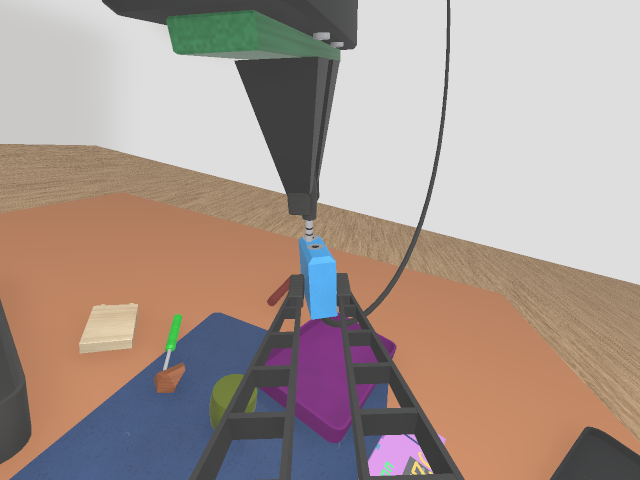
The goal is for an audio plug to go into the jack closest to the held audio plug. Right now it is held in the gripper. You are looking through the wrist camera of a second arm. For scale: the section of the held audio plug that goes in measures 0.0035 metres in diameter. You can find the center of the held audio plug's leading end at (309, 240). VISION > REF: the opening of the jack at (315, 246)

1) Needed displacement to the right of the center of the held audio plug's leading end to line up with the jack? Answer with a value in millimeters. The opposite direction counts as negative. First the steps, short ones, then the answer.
Tip at (309, 240), jack at (315, 246)
Gap along the axis ≈ 3.8 mm
Pushed straight in, it lands at (309, 247)
Its miss has a component of 5.8 px to the left
Scale that way ≈ 1.99 px/mm
Offset = 5.8 / 1.99 = 2.9 mm
=> 2.9
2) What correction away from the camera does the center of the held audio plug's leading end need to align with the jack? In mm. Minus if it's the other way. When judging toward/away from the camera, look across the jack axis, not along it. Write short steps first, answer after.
Tip at (309, 240), jack at (315, 246)
Gap along the axis ≈ 3.8 mm
Pushed straight in, it lands at (309, 247)
Its miss has a component of 1.0 px nearer to the camera
Scale that way ≈ 0.69 px/mm
Offset = 1.0 / 0.69 = 1.4 mm
=> 1.4
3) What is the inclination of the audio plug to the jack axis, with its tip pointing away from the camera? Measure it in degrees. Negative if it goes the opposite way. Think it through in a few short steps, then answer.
Tip at (309, 240)
10 mm back along its center line: (309, 224)
If it were straight, that would be at (308, 221)
The difference has a component of 1.7 px nearer to the camera
At about 0.55 px/mm, that's 1.7 / 0.55 = 3.1 mm
Its back end leans asin(3.1 / 10) = 18° that way, so its tip points further from the camera
=> 18
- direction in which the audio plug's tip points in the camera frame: [-0.03, 0.80, 0.59]
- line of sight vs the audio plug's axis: 53°
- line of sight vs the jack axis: 70°
